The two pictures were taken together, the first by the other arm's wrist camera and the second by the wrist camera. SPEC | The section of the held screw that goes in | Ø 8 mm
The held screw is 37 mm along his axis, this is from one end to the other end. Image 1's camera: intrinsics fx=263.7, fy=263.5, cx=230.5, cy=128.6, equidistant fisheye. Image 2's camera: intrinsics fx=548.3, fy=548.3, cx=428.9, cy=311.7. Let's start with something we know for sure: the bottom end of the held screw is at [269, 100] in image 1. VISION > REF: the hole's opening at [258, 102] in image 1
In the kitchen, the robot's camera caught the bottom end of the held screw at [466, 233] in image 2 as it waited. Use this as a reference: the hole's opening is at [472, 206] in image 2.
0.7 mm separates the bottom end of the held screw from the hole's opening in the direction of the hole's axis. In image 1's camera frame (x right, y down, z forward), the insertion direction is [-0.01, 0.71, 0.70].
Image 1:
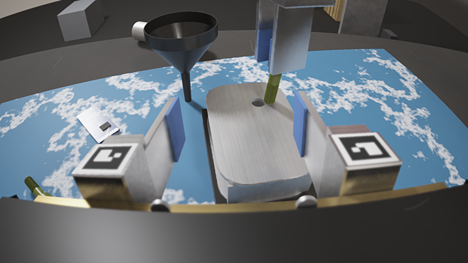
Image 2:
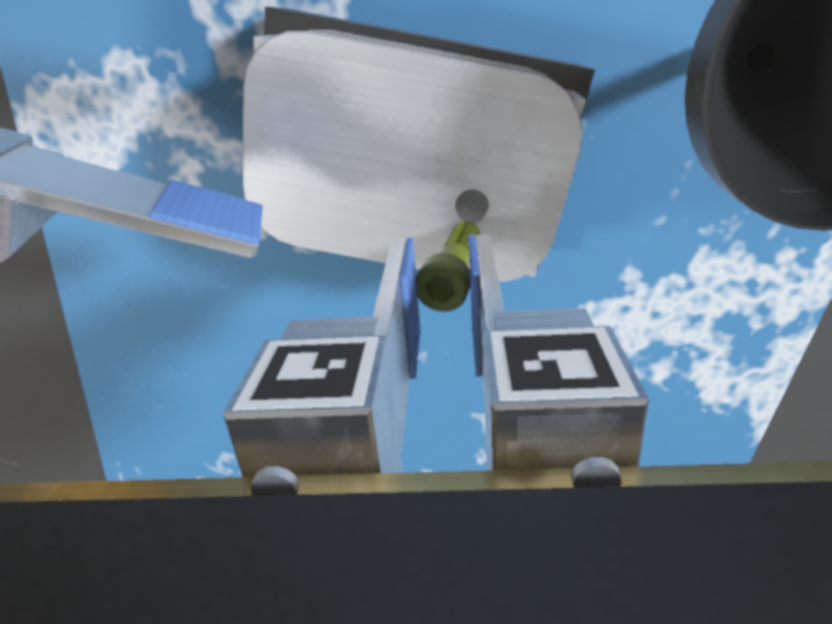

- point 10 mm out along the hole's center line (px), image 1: [259, 90]
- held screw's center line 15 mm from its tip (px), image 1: [273, 84]
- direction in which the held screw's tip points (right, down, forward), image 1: [-0.06, 0.61, 0.79]
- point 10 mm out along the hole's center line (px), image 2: [471, 217]
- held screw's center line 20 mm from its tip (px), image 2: [453, 261]
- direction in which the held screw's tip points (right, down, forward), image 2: [0.22, -0.46, 0.86]
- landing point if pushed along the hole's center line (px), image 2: [466, 232]
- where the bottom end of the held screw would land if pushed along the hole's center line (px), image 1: [269, 101]

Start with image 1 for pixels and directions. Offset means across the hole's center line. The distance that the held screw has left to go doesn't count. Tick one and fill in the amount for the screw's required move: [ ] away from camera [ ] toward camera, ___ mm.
Toward camera, 2.8 mm

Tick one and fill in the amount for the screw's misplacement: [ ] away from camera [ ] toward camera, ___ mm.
Away from camera, 2.8 mm

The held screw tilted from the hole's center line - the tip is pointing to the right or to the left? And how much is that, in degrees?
4° left

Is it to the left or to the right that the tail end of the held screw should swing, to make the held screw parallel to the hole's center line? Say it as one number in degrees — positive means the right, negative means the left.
-4

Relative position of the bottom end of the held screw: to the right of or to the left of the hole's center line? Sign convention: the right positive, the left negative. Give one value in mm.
7.3

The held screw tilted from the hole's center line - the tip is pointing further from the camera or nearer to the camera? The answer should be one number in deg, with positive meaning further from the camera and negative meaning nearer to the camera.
7

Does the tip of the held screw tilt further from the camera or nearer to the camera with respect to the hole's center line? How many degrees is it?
7° further

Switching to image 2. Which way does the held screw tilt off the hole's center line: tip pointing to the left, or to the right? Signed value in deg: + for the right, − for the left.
8

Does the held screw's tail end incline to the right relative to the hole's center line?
no
